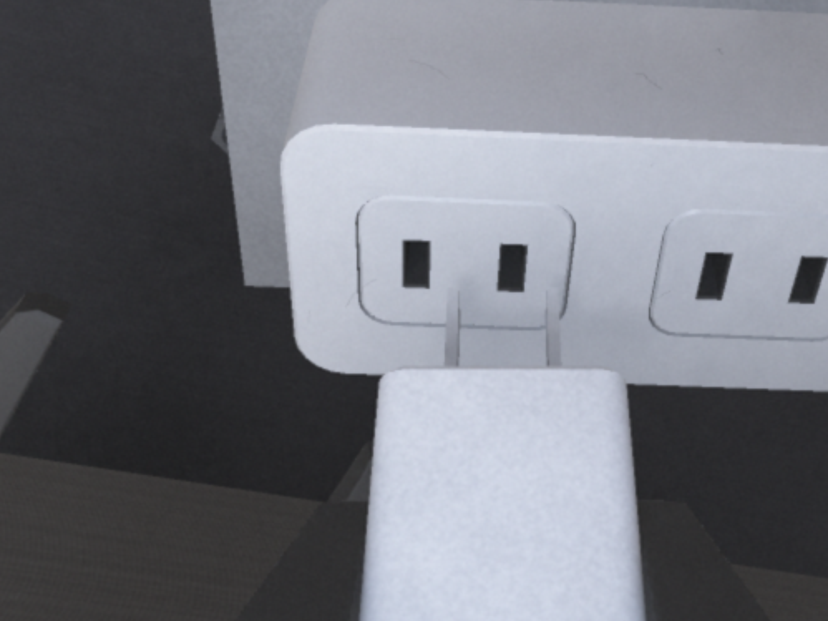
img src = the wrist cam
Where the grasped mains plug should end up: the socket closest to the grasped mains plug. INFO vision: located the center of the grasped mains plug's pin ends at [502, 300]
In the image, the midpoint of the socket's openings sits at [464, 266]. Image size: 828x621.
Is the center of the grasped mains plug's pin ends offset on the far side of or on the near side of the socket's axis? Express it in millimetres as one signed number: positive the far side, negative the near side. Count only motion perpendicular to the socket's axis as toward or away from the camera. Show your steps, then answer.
Tip at [502, 300], socket at [464, 266]
Gap along the axis ≈ 4.8 mm
Pushed straight in, it lands at [502, 276]
Its miss has a component of 8.9 px to the far side
Scale that way ≈ 5.62 px/mm
Offset = 8.9 / 5.62 = 1.6 mm
So: +1.6
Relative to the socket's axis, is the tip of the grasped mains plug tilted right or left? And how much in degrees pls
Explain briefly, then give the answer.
Tip at [502, 300]
30 mm back along its center line: [502, 507]
If it were straight, that would be at [502, 486]
The difference has a component of 0.8 px right
At about 8.94 px/mm, that's 0.8 / 8.94 = 0.1 mm
Its back end leans asin(0.1 / 30) = 0° that way
So: 0°
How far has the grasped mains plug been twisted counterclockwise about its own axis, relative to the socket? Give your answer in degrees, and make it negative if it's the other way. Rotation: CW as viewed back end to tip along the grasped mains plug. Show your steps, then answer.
Across its tip, its midline runs from [448, 300] to [557, 300]
Matched to the socket, that would run from [448, 298] to [557, 302]
So it's rolled about 3° counterclockwise
So: +3
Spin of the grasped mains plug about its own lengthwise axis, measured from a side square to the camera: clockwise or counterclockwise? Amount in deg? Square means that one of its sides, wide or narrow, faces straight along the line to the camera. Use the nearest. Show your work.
Across its tip, its midline runs from [448, 300] to [557, 300]
Square to the camera, that would run from [448, 300] to [557, 300]
So it's rolled about 0°
So: 0°
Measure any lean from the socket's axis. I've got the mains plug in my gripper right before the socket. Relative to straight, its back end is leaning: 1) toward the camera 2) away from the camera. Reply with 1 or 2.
2
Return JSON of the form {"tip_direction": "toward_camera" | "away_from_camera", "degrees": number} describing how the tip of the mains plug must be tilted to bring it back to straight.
{"tip_direction": "away_from_camera", "degrees": 8}
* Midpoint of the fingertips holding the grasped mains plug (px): [502, 521]
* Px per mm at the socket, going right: 7.5
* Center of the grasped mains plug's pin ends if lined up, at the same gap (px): [463, 290]
